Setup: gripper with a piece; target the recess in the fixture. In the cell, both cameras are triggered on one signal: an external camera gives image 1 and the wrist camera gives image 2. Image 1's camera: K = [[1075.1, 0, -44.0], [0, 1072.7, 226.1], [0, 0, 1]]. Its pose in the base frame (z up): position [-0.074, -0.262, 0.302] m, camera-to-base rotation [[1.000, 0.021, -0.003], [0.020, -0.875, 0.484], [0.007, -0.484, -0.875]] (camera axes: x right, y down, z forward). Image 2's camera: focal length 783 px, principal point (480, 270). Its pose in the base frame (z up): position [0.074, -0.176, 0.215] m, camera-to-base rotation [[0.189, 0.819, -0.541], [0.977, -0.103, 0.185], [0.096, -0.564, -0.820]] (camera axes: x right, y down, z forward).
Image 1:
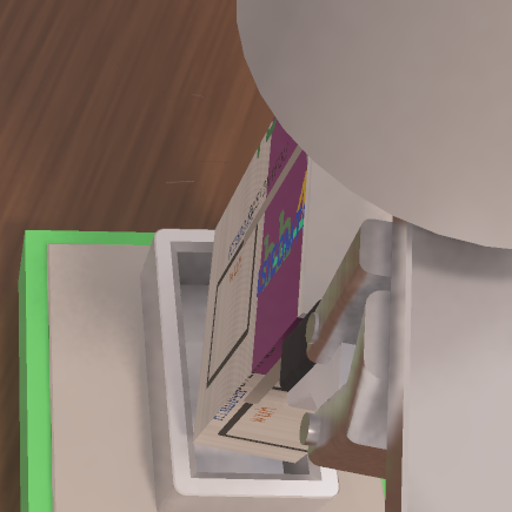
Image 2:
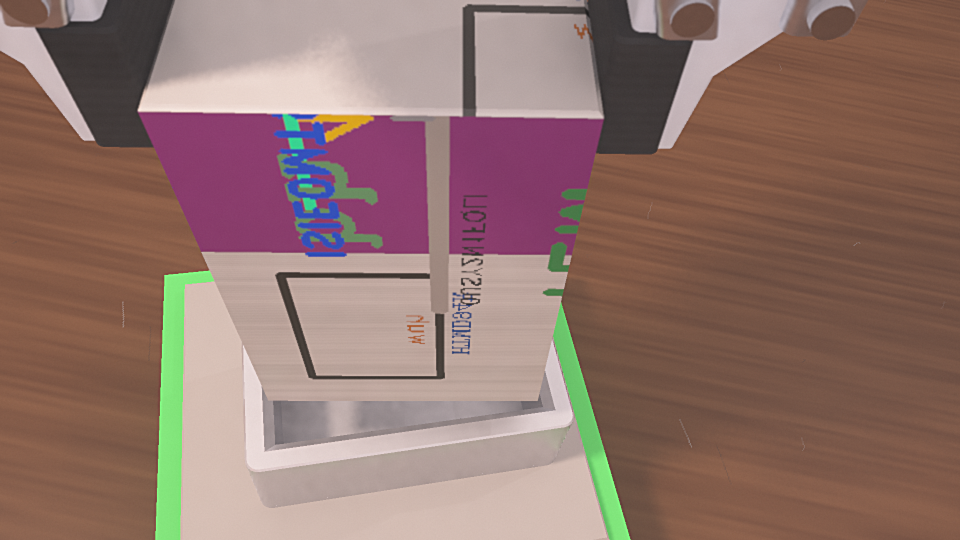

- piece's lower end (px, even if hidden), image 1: (252, 341)
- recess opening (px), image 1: (241, 354)
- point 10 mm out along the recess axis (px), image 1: (252, 337)
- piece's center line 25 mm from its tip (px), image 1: (282, 302)
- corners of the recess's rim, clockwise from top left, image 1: (178, 248), (280, 250), (312, 472), (198, 469)
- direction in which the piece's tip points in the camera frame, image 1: [-0.01, 0.43, 0.90]
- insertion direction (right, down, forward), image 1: [-0.01, 0.48, 0.88]
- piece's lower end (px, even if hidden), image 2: (406, 351)
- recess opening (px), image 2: (405, 366)
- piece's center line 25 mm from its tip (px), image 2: (400, 288)
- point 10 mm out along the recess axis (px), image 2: (406, 344)
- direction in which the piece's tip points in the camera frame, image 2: [-0.04, 0.56, 0.83]
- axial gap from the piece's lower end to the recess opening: 8.0 mm
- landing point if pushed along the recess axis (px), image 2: (405, 369)
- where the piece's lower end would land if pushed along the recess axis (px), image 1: (244, 354)

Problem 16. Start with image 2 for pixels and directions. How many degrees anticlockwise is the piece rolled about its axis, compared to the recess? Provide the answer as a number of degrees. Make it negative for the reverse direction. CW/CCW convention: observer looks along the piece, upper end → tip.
-10.1

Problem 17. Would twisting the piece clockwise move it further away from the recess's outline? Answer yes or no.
Yes

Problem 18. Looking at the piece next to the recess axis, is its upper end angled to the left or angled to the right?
left

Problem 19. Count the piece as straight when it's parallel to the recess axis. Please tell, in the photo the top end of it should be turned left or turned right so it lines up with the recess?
right

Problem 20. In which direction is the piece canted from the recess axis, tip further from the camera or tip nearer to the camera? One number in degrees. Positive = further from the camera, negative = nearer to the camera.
0.7

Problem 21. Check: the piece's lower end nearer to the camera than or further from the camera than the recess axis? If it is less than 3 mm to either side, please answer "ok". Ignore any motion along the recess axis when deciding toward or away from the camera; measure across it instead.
ok

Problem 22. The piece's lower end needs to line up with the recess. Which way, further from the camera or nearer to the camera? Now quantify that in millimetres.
0.6 mm further
